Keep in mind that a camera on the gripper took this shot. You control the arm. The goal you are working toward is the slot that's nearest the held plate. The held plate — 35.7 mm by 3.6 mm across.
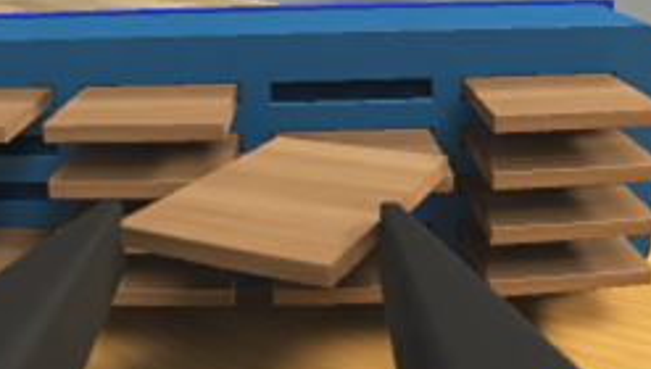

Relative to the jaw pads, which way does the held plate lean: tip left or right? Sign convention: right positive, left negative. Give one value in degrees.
+25
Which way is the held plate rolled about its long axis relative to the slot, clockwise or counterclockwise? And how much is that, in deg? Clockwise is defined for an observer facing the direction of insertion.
Clockwise, 1°
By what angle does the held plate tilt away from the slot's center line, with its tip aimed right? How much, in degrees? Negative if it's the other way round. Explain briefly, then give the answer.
Tip at [360, 155]
50 mm back along its center line: [238, 240]
If it were straight, that would be at [381, 248]
The difference has a component of 143.4 px left
At about 6.81 px/mm, that's 143.4 / 6.81 = 21.1 mm
Its rear end leans asin(21.1 / 50) = 25° that way, so its tip points right
So: +25
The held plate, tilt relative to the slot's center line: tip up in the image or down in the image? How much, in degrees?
Up, 1°
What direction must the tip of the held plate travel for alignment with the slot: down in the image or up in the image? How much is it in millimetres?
Up, 6.8 mm
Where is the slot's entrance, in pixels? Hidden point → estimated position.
[351, 91]
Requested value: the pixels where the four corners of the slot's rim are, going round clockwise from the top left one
[269, 83], [432, 79], [432, 99], [270, 103]
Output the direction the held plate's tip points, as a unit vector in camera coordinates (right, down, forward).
[0.42, -0.15, 0.89]
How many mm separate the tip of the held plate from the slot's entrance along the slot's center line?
Hard to tell when looking along the axis: roughly 22 to 44 mm. A side view would settle it.
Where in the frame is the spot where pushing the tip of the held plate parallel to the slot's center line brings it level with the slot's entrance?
[352, 120]
